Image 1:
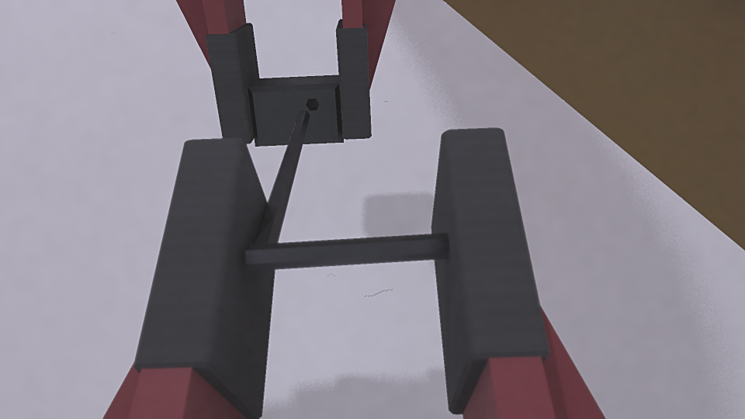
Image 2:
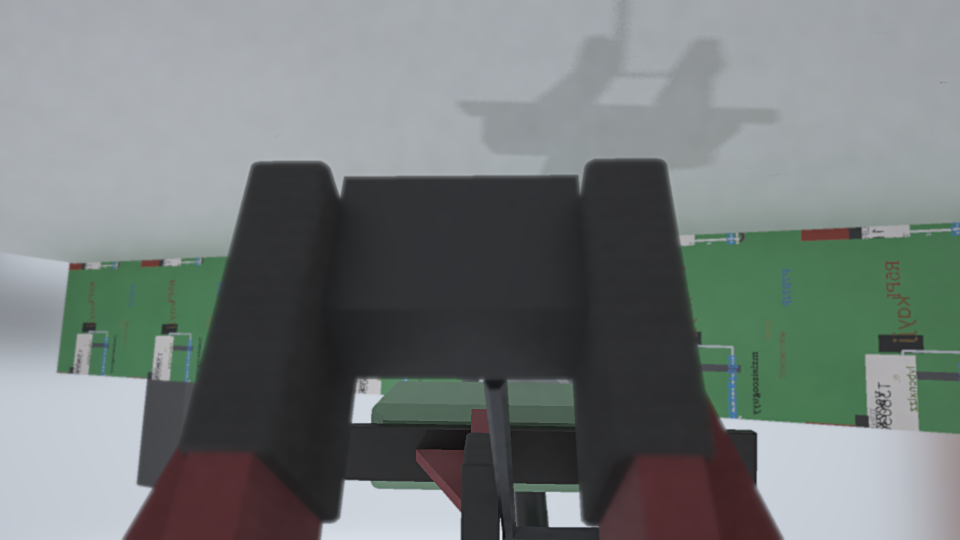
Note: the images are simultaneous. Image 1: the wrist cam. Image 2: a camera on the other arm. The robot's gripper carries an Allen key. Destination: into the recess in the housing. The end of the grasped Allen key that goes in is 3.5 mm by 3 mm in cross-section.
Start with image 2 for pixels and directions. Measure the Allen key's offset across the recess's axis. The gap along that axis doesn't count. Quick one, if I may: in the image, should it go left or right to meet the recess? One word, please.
right
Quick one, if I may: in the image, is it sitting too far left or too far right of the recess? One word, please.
left
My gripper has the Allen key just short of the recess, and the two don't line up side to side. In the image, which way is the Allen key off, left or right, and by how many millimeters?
Left, 1.4 mm
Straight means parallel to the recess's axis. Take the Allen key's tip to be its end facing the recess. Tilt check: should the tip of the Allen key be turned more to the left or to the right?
right
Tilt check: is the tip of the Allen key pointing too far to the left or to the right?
left
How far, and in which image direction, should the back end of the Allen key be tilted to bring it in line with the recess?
2° to the left
